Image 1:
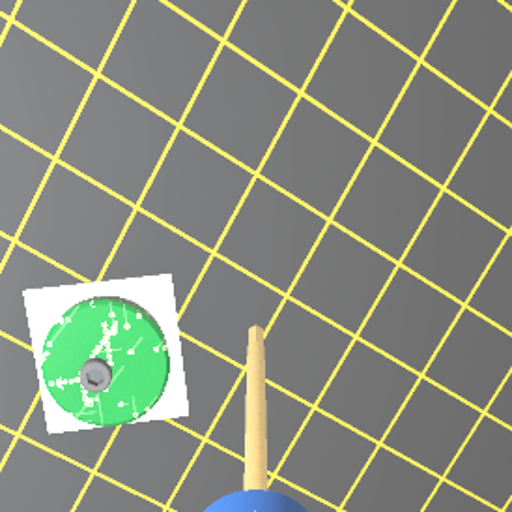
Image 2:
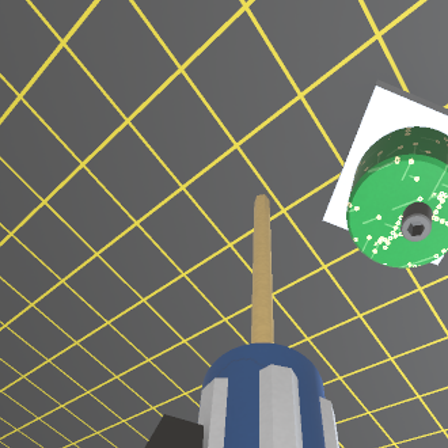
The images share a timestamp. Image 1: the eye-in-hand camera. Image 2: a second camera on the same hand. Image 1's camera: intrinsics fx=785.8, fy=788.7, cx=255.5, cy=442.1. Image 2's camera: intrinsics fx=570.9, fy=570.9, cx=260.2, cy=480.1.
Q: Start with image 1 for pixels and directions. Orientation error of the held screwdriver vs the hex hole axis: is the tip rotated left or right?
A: Right

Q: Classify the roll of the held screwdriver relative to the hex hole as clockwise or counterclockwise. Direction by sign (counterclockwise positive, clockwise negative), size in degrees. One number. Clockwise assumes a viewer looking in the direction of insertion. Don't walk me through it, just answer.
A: -5

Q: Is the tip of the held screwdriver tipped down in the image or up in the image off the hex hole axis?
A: Up

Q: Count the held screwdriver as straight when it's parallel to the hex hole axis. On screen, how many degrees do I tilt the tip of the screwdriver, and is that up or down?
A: 15°, down

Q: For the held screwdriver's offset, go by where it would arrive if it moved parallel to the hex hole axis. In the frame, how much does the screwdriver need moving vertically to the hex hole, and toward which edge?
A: 11 mm, toward the bottom edge

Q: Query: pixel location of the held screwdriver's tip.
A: x=255, y=332

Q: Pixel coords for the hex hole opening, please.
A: x=95, y=377

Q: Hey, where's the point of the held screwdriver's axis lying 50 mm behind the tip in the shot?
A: x=255, y=435

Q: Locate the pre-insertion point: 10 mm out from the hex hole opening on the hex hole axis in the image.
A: x=92, y=385

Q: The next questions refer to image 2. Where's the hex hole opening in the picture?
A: x=415, y=228

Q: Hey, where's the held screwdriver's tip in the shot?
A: x=261, y=201

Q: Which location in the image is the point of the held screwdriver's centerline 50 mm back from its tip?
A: x=262, y=295

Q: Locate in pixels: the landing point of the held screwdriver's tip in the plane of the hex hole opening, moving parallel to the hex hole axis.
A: x=264, y=195

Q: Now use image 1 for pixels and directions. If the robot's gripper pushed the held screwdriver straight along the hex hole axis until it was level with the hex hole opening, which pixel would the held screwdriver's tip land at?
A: x=254, y=330
